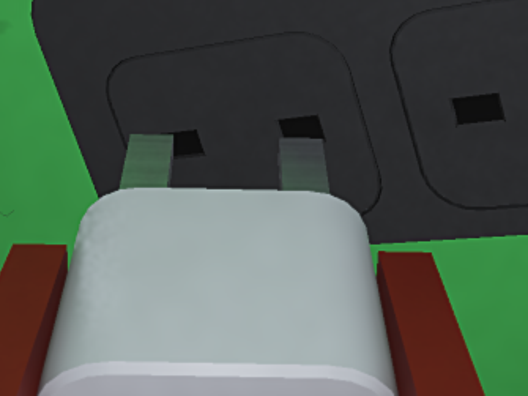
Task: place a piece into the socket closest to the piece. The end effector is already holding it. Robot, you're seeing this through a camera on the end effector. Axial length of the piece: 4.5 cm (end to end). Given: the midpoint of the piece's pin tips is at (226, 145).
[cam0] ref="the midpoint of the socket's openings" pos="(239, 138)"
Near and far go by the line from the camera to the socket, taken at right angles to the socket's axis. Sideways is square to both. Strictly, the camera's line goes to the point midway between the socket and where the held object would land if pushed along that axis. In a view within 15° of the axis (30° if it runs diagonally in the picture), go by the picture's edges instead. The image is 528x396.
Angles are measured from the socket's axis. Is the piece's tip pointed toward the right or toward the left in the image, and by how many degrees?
Toward the left, 16°
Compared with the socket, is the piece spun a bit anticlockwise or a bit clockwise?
clockwise
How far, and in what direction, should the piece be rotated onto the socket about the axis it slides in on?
20 degrees counterclockwise
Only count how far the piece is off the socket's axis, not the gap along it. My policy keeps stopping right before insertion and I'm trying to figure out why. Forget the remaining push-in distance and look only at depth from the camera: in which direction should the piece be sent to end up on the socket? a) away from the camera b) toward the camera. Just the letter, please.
a
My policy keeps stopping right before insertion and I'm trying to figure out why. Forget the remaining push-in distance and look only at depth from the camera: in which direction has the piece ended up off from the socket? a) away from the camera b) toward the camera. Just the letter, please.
b
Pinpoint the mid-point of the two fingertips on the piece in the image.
(222, 289)
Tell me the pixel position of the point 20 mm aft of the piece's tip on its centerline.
(223, 244)
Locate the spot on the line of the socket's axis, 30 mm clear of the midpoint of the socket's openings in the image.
(177, 260)
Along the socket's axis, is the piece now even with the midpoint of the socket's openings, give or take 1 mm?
no
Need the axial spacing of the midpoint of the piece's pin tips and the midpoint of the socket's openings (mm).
15 mm
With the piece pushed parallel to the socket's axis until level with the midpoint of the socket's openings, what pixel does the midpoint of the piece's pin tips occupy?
(252, 95)
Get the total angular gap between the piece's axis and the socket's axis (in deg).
16°
